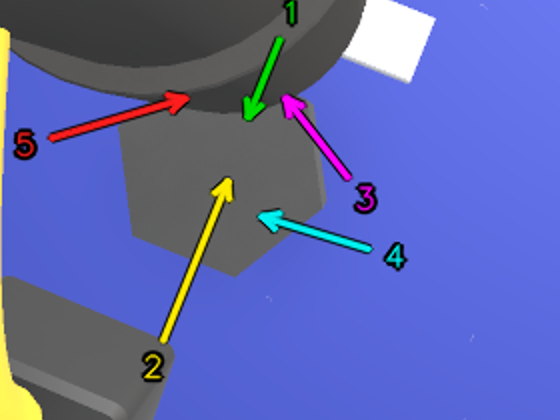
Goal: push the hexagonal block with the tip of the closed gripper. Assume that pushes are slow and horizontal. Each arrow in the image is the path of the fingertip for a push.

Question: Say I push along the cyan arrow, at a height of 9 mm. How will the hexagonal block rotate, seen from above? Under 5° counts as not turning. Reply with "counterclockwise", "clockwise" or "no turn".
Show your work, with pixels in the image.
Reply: The push goes from (368, 249) to (262, 216).
In the image, it goes mostly left.
The center of mass is at (229, 165). Projected to the push's height, it's at (233, 164).
The push's line passes below the center of mass.
Pushing left, below the center of mass, turns it clockwise.
Answer: clockwise
